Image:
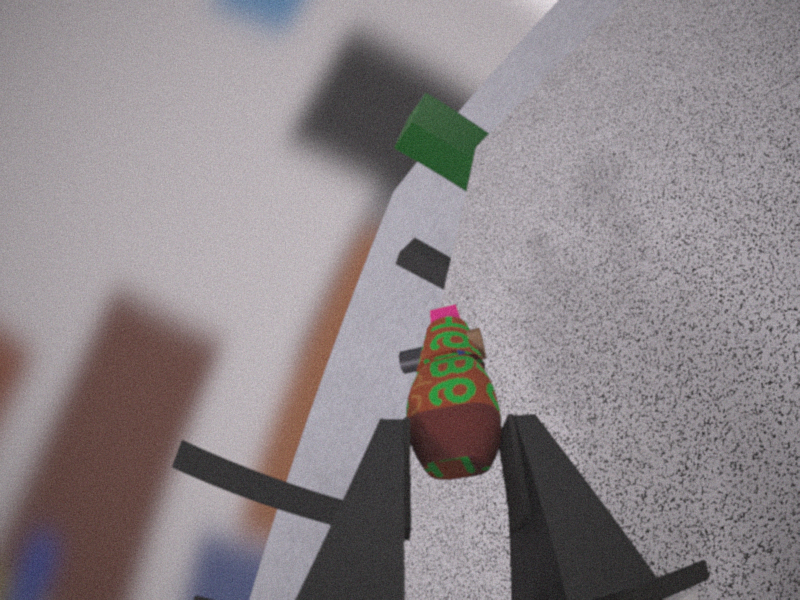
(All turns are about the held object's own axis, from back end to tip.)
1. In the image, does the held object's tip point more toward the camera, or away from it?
Away
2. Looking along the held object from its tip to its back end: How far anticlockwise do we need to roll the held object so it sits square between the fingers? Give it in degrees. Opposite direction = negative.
+20
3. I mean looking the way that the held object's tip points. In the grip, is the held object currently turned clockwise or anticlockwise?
Anticlockwise
